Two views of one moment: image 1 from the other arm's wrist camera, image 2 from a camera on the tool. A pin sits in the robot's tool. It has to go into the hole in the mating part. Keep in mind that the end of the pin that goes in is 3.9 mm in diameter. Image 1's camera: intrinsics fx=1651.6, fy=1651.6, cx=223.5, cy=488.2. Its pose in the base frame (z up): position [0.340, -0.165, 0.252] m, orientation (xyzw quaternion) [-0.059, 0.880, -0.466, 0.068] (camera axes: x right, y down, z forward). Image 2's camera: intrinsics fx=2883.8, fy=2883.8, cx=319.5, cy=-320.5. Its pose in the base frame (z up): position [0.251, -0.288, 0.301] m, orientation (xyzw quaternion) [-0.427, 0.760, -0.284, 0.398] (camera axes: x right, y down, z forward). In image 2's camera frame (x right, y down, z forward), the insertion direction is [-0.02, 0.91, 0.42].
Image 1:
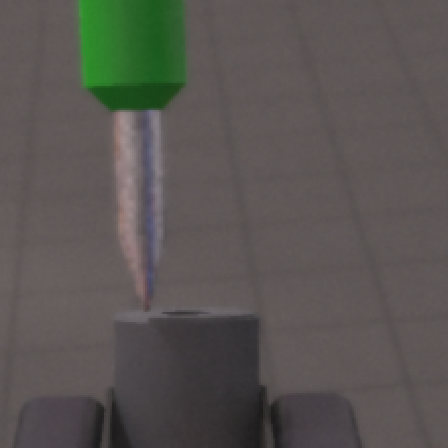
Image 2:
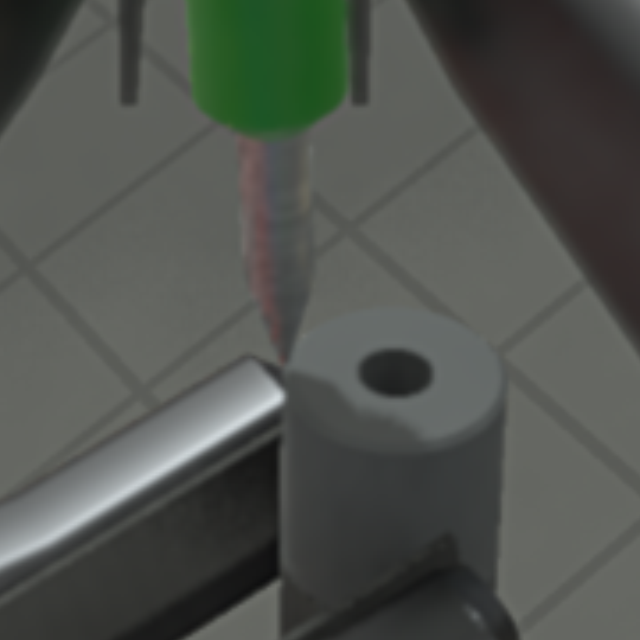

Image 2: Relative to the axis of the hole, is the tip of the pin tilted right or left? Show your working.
Tip at (284, 361)
20 mm back along its center line: (268, 55)
If it were straight, that would be at (288, 55)
The difference has a component of 19.7 px left
At about 19.0 px/mm, that's 19.7 / 19.0 = 1.0 mm
Its back end leans asin(1.0 / 20) = 3° that way, so its tip points right
Answer: right
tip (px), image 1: (146, 310)
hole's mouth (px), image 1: (185, 312)
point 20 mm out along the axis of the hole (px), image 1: (182, 71)
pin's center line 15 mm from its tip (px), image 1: (137, 124)
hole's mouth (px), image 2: (395, 372)
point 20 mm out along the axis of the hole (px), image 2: (405, 67)
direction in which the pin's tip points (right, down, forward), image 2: [0.04, 0.91, 0.42]
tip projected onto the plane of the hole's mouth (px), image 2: (284, 369)
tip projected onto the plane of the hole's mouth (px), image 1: (146, 317)
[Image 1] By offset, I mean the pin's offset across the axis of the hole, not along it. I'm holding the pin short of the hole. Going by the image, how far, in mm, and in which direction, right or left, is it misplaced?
3.3 mm, left
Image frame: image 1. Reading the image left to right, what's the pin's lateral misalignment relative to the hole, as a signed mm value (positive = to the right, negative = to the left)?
-3.3 mm
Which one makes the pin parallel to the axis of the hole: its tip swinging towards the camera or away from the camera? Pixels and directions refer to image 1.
towards
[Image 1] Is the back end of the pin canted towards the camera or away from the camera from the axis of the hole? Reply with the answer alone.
towards
